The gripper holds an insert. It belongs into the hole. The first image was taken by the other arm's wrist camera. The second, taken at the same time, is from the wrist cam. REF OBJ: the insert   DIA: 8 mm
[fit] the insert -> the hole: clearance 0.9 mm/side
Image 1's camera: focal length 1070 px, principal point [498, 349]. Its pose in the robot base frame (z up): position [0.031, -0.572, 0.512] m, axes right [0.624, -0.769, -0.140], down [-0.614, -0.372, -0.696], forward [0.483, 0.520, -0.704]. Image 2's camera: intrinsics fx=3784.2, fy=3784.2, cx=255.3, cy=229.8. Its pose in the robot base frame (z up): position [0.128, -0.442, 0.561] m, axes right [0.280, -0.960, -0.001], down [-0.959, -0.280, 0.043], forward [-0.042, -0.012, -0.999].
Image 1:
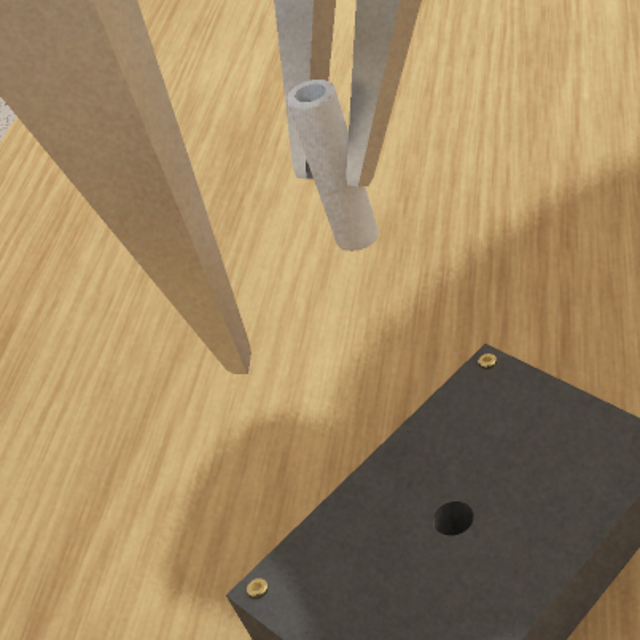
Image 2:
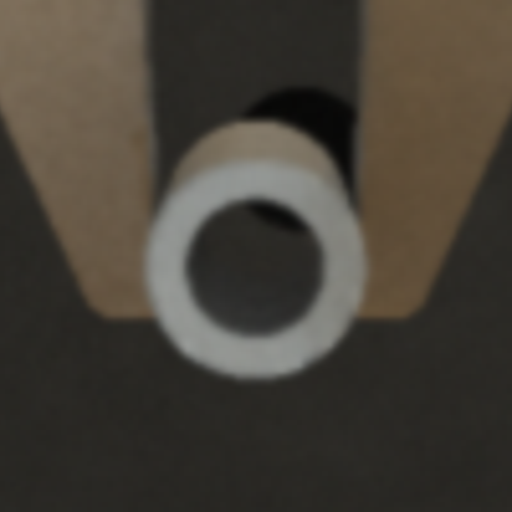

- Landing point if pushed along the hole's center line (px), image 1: [441, 516]
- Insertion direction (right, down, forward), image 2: [0.00, -0.04, 1.00]
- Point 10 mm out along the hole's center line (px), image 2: [303, 163]
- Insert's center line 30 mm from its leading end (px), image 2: [255, 266]

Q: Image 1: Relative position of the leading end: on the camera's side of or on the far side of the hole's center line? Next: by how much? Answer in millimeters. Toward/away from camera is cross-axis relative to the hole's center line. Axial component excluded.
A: Far side, 2 mm

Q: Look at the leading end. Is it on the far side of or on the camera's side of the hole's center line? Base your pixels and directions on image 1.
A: Far side
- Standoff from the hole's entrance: 87 mm
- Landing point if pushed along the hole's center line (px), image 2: [256, 162]
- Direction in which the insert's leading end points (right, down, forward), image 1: [0.15, 0.68, 0.72]
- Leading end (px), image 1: [357, 236]
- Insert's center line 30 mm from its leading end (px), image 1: [311, 96]
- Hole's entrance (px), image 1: [453, 518]

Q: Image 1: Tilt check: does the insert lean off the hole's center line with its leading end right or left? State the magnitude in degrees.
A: Right, 1°

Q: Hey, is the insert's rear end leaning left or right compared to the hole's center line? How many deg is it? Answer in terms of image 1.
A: Left, 1°
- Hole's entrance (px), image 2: [301, 159]

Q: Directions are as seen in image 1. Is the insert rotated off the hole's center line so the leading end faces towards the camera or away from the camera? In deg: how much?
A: Away, 1°
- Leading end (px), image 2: [256, 212]

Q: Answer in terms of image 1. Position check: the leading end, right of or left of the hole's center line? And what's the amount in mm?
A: Left, 3 mm

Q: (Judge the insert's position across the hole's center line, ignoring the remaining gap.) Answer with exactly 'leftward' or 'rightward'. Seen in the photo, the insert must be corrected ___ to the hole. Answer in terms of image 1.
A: rightward
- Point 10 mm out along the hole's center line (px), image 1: [446, 493]

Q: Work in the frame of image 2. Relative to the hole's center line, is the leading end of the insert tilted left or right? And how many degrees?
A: 0°

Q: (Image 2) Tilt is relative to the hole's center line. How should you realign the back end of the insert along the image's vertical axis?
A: Tilt it up
